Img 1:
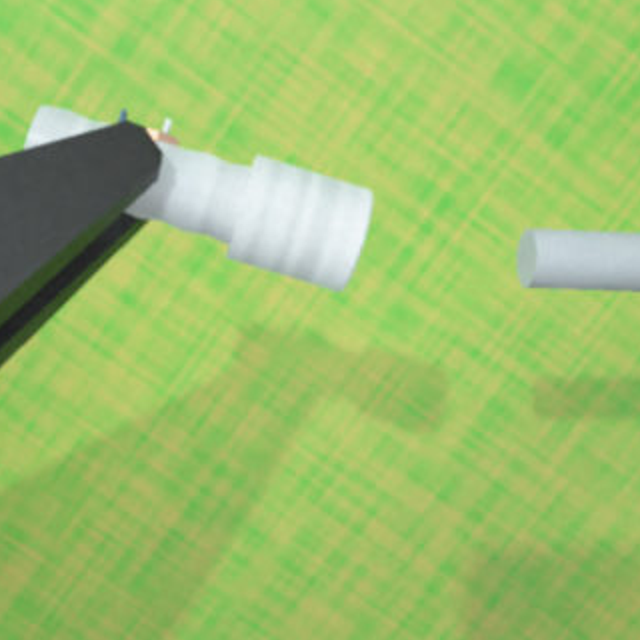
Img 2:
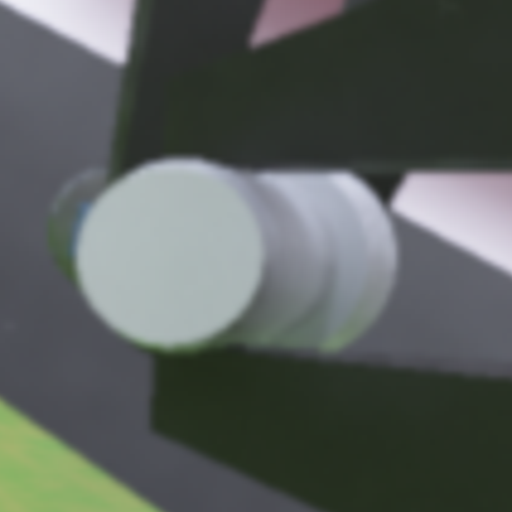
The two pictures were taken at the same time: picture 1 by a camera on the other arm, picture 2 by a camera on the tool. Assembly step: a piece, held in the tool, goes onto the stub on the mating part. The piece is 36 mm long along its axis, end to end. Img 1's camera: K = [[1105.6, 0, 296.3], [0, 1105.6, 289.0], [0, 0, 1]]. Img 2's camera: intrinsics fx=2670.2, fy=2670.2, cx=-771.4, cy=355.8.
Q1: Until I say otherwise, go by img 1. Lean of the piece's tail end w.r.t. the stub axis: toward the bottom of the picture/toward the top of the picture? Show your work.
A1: Leading end at (356, 241)
30 mm back along its center line: (86, 158)
If it were straight, that would be at (73, 230)
The difference has a component of 72.5 px toward the top of the picture
At about 9.56 px/mm, that's 72.5 / 9.56 = 7.6 mm
Its tail end leans asin(7.6 / 30) = 15° that way, so its leading end points toward the bottom of the picture
So: Up
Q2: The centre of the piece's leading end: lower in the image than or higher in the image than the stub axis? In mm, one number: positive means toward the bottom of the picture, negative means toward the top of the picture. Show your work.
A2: Leading end at (356, 241), stub at (526, 258)
Gap along the axis ≈ 20.2 mm
Pushed straight on, it lands at (537, 249)
Its miss has a component of 9.4 px toward the top of the picture
Scale that way ≈ 8.96 px/mm
Offset = 9.4 / 8.96 = 1.0 mm
So: -1.0
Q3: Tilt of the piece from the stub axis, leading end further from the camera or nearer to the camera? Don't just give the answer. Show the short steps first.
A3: If it were straight, the piece would be seen about 80° from end-on
It's seen about 82° from end-on
Its tail end leans 82 - 80 = 2° further from the camera, so its leading end points nearer to the camera
So: Nearer
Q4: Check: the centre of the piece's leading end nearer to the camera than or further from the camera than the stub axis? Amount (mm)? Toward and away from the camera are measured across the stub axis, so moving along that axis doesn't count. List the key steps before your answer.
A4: Leading end at (356, 241), stub at (526, 258)
Gap along the axis ≈ 20.2 mm
Pushed straight on, it lands at (537, 249)
Its miss has a component of 10.3 px nearer to the camera
Scale that way ≈ 3.01 px/mm
Offset = 10.3 / 3.01 = 3.4 mm
So: Nearer, 3.4 mm
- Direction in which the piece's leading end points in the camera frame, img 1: [0.95, 0.29, 0.10]
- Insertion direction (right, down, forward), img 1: [0.99, 0.03, 0.13]
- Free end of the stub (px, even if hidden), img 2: (245, 302)
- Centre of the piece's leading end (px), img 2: (286, 259)
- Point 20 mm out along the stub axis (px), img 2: (282, 322)
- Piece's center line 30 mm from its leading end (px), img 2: (191, 256)
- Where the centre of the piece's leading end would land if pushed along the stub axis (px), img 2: (247, 246)
